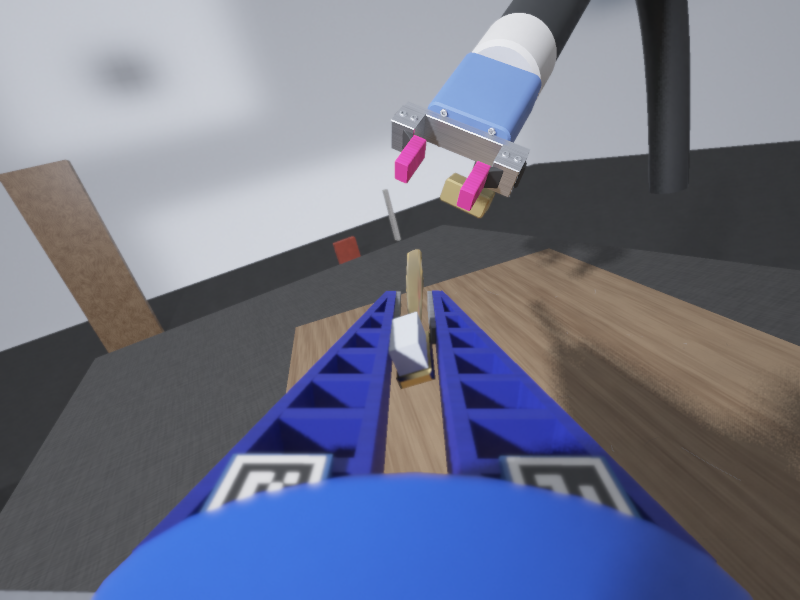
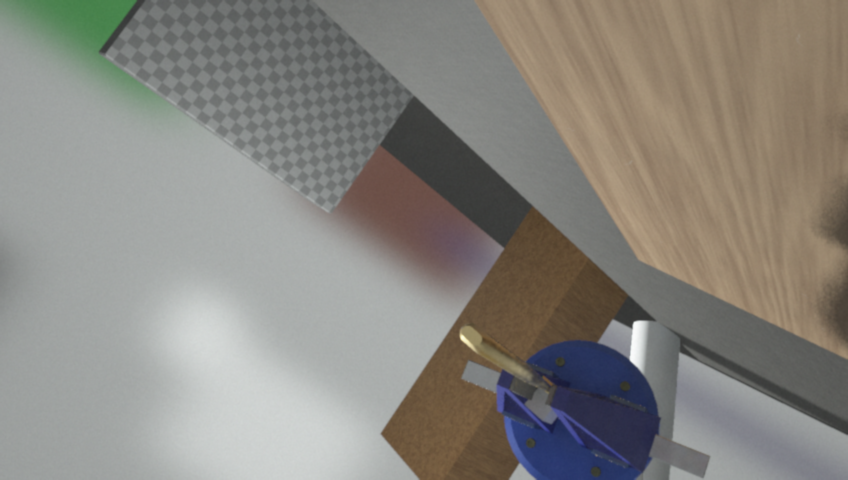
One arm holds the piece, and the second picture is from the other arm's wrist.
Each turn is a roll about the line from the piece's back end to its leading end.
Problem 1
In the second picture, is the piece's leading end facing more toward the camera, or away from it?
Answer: toward

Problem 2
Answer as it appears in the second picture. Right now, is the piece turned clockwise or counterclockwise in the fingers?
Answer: clockwise

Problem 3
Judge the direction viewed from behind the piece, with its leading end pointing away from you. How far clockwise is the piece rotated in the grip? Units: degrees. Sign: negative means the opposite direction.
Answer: -19
